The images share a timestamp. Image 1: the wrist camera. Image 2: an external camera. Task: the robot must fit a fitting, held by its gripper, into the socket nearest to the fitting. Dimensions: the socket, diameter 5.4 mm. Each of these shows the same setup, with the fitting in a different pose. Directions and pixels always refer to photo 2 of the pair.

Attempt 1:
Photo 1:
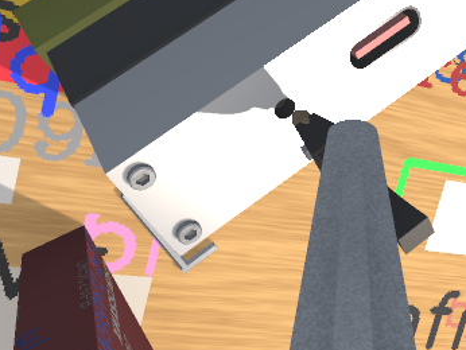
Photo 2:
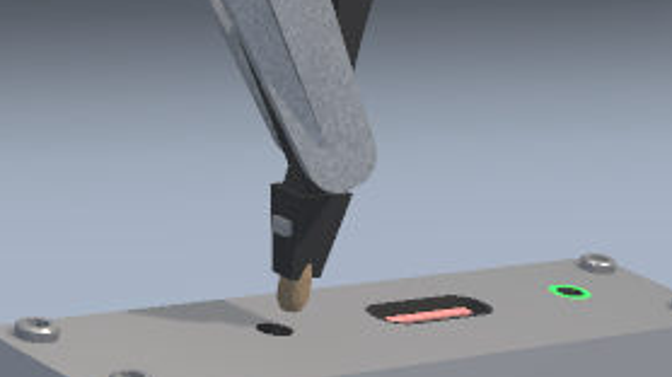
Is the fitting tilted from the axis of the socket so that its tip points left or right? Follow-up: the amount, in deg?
0°
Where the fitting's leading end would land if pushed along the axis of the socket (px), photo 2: [286, 331]
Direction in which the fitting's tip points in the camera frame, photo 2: [-0.19, 0.97, 0.12]

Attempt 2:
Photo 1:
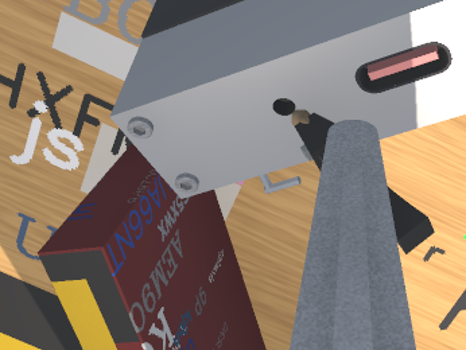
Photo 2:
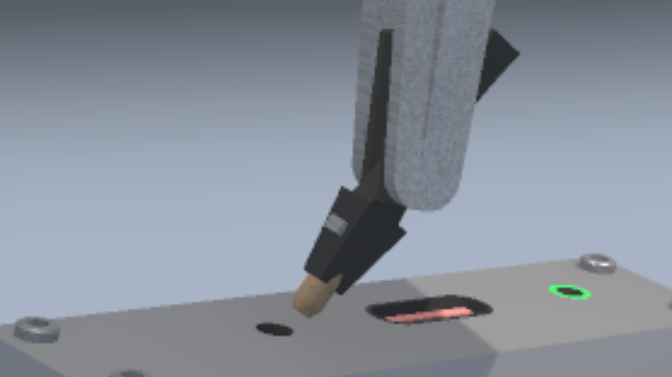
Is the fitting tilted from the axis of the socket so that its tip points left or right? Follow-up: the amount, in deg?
26° left
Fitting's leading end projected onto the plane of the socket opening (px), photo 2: [297, 330]
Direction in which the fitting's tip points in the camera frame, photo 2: [-0.55, 0.79, -0.27]

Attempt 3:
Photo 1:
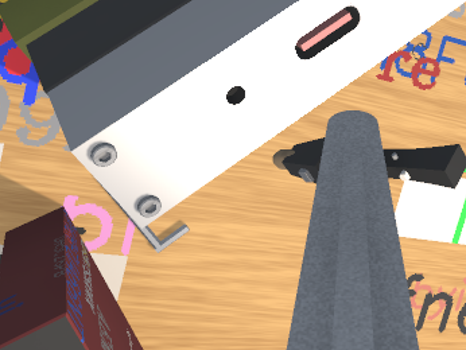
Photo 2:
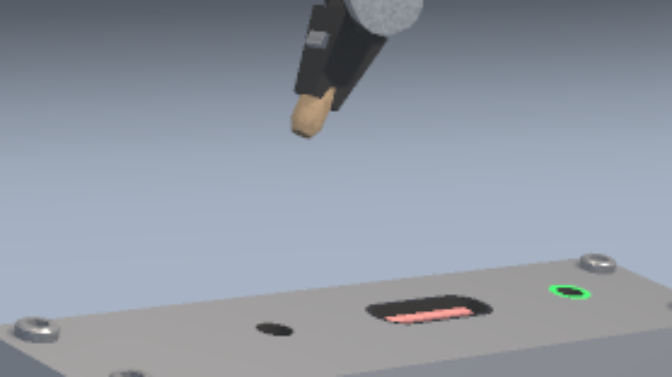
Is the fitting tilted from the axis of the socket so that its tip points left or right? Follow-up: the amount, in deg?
13° left
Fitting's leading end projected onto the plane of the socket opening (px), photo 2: [265, 333]
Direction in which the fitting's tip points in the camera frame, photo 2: [-0.32, 0.86, -0.39]
